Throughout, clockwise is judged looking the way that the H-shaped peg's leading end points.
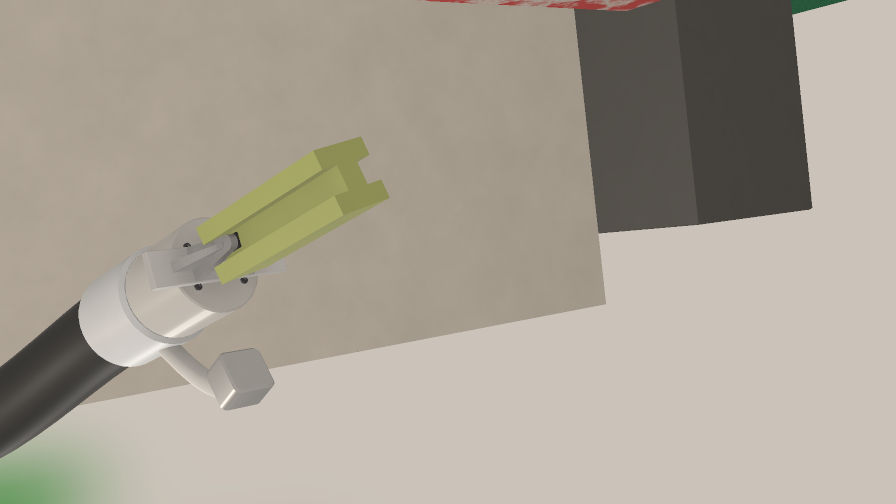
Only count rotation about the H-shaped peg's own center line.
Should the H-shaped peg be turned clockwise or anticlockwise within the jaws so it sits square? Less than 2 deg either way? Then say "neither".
anticlockwise
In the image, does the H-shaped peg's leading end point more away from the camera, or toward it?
toward
